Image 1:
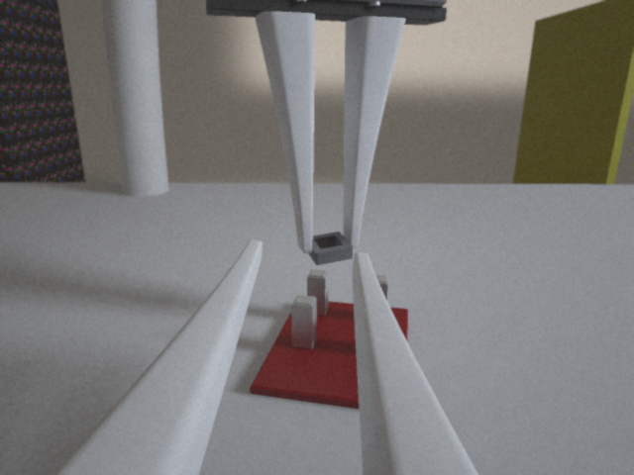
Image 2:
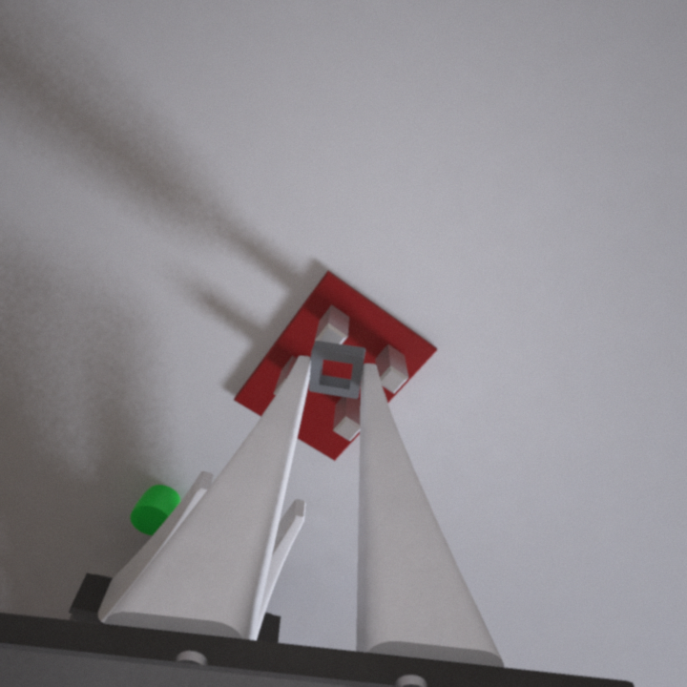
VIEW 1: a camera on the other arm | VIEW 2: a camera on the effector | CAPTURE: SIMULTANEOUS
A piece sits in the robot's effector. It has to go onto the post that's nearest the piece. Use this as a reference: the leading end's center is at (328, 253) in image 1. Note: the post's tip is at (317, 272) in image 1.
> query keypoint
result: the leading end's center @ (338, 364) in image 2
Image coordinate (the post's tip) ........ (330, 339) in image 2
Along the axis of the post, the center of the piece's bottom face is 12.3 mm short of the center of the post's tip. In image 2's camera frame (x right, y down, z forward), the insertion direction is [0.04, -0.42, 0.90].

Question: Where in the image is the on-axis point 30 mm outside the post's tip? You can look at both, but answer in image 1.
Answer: (318, 219)

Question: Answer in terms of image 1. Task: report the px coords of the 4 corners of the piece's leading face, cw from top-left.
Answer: (304, 248), (339, 242), (353, 258), (316, 266)

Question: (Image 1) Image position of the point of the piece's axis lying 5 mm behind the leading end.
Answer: (328, 245)

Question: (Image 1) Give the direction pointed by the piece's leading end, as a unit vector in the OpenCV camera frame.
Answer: [0.04, 0.90, 0.42]

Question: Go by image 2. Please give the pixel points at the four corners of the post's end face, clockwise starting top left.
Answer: (328, 328), (343, 338), (333, 351), (318, 341)

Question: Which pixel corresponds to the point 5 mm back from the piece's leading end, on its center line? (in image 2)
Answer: (336, 371)

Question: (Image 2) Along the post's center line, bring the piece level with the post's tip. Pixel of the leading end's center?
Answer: (339, 351)

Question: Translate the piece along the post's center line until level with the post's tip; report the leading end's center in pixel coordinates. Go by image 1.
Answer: (328, 275)

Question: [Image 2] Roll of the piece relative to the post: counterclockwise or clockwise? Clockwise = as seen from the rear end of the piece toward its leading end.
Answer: Counterclockwise

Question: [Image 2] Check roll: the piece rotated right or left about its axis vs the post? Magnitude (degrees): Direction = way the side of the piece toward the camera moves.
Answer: Left, 30 deg

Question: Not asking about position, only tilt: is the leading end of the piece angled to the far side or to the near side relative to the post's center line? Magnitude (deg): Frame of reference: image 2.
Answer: Near side, 6 deg

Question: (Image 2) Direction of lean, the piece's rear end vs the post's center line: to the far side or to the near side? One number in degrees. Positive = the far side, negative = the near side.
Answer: 6

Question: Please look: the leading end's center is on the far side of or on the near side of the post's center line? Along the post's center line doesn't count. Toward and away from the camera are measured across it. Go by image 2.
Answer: Far side

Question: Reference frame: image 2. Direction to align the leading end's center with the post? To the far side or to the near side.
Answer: Near side

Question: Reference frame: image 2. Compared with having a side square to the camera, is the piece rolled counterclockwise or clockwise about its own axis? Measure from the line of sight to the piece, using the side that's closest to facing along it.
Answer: Counterclockwise
